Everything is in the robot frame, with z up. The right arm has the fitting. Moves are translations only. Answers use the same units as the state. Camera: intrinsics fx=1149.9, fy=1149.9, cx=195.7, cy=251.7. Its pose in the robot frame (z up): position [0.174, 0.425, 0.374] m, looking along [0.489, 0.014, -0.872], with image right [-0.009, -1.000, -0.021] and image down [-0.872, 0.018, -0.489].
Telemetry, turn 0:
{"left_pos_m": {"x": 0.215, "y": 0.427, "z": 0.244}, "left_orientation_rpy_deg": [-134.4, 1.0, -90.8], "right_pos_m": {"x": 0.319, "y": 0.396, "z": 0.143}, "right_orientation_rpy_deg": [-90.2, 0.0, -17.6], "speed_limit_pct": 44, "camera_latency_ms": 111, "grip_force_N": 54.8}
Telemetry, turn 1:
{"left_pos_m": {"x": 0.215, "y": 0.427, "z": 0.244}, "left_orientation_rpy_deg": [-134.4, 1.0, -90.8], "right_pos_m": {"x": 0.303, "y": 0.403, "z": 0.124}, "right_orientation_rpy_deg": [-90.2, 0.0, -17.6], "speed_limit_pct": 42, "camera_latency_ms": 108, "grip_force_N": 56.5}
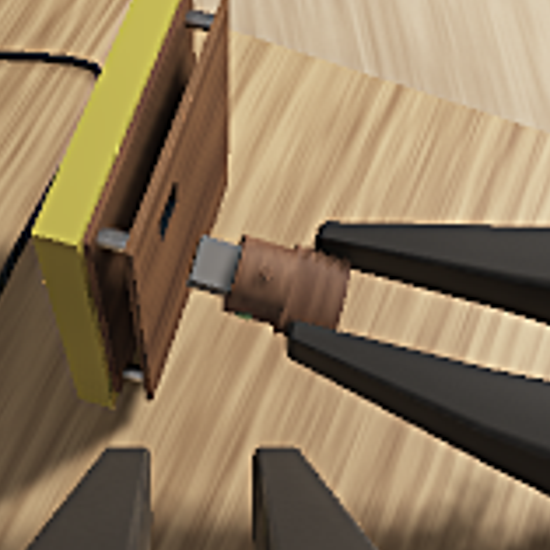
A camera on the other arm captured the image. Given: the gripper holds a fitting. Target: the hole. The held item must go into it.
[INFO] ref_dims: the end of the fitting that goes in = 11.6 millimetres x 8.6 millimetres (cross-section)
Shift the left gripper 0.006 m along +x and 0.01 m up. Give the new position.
{"x": 0.221, "y": 0.427, "z": 0.254}
